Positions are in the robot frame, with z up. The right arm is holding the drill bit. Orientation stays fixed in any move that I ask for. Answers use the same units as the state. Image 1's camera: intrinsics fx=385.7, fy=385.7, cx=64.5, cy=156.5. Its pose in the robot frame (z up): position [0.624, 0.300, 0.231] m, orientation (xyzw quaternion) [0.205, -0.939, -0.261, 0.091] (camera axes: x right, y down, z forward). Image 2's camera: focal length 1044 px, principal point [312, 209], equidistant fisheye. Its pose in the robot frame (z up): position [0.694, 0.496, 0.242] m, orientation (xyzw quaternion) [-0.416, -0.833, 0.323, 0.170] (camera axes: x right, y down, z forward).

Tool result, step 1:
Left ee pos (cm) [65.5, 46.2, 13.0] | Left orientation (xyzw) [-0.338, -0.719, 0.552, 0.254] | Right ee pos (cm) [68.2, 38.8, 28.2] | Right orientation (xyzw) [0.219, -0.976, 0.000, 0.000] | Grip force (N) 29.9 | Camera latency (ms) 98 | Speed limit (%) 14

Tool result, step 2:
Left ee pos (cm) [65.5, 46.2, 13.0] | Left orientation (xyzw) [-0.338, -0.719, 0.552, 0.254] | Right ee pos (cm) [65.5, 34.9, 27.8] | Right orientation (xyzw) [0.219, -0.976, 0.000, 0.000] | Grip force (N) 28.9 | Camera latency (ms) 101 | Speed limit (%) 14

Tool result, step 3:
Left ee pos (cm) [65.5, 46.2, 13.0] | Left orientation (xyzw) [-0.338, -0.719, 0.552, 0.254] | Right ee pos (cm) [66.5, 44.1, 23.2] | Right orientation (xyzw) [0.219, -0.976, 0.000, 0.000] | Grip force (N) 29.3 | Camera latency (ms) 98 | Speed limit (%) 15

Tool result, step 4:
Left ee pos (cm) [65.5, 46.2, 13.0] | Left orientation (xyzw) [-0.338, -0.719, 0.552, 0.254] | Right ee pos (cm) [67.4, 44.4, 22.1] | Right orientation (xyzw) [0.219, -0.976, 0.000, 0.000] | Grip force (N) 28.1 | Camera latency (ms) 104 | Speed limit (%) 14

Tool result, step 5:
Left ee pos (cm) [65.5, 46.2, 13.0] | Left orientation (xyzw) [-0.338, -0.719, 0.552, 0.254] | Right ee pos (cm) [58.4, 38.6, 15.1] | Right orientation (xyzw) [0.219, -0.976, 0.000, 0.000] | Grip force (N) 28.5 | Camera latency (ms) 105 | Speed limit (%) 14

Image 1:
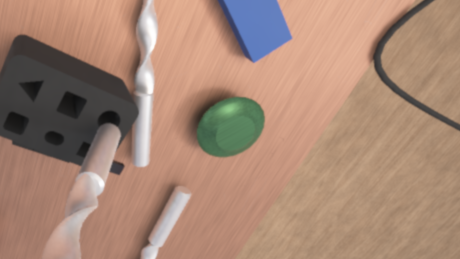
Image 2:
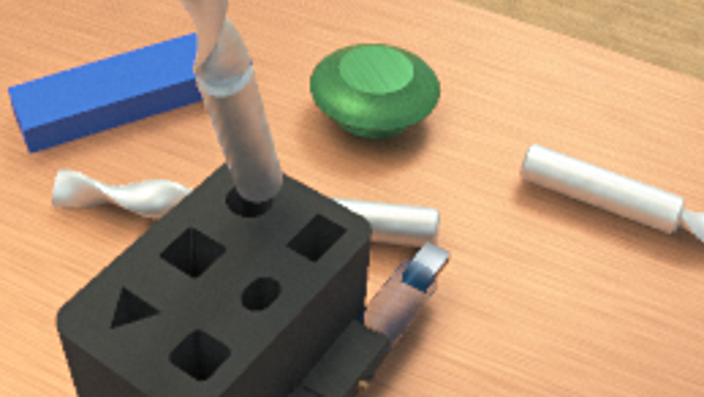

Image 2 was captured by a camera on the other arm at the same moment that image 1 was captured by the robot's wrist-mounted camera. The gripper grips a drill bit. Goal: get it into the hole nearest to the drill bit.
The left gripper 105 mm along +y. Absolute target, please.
[65.5, 56.7, 13.0]

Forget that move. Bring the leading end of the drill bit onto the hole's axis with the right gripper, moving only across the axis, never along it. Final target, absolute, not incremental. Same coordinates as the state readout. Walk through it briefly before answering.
Now at [58.4, 38.6, 15.1]
Move by [0.0, -0.3, 0.0]
x: 58.4 + 0.0 = 58.4
y: 38.6 - 0.3 = 38.3
z: 15.1 + 0.0 = 15.1
Answer: [58.4, 38.3, 15.1]
